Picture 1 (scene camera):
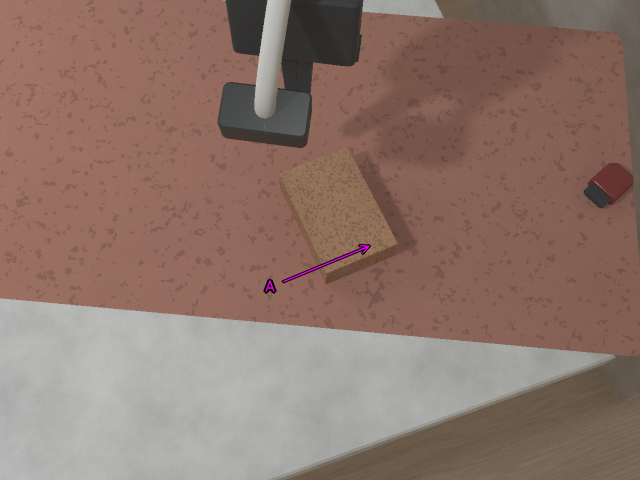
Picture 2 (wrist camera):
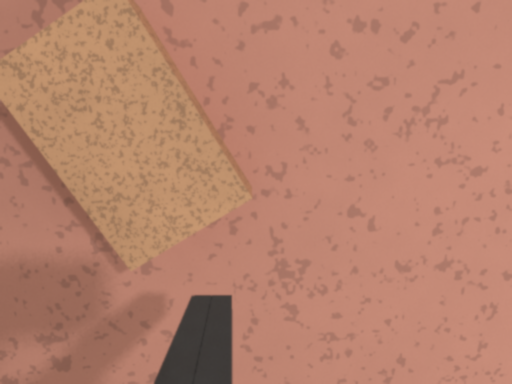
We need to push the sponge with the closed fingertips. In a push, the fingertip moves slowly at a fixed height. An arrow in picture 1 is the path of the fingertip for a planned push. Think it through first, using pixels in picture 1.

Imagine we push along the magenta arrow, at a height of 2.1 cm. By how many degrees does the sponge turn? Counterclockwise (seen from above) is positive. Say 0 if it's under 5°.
Center of mass: (336, 214)
Path: (283, 281) to (368, 246)
Looking along the push, its line passes 4.0 cm right of the center of mass.
Pushing on the right turns it counterclockwise.
Answer: 37
